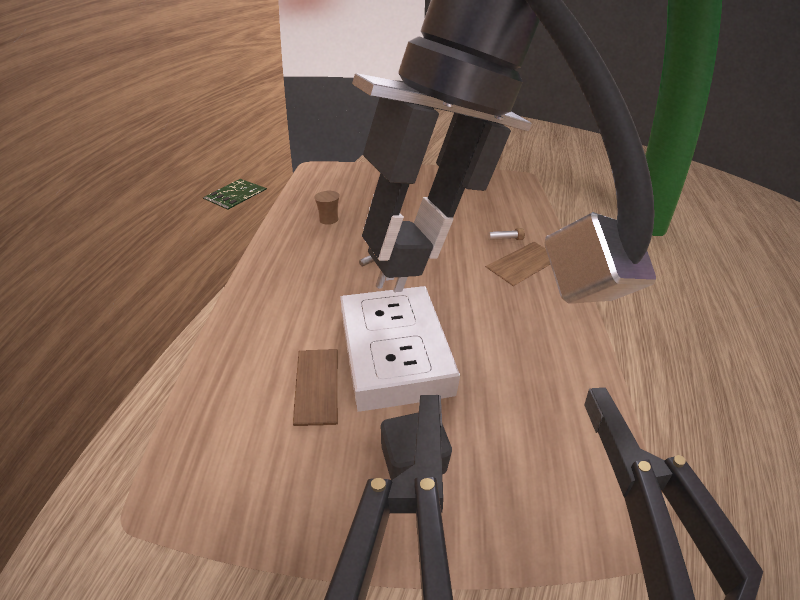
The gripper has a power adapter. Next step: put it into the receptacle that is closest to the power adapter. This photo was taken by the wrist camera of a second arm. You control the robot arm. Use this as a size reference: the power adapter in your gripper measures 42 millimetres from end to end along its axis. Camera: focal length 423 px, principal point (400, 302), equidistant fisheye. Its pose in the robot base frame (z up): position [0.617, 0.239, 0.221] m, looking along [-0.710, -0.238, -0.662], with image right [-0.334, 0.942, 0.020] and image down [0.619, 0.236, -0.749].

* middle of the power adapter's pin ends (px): (386, 286)
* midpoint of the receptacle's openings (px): (388, 312)
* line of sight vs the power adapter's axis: 55.7 degrees
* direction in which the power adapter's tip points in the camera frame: [-0.29, 0.76, 0.58]
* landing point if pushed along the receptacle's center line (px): (386, 311)
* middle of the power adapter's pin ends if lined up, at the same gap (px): (388, 286)
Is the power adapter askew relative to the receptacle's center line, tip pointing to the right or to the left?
left
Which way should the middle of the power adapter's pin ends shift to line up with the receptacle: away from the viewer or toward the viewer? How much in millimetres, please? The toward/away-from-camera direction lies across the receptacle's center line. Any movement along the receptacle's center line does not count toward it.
0.4 mm toward
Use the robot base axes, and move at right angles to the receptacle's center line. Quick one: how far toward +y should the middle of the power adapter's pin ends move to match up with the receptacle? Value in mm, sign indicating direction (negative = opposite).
1.0
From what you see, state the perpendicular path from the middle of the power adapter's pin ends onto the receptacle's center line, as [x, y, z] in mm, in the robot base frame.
[0.1, 1.0, 0.0]
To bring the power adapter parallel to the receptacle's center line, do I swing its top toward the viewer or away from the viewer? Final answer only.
toward
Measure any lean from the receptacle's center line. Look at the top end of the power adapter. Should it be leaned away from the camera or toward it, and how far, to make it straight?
Toward the camera, 3.5 degrees
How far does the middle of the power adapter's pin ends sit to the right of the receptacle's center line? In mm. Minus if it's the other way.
-1.0
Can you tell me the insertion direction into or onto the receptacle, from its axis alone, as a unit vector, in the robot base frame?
[0.00, 0.00, -1.00]
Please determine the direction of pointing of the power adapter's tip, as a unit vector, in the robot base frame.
[0.15, -0.23, -0.96]
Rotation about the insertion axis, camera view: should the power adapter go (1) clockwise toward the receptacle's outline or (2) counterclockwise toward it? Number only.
1
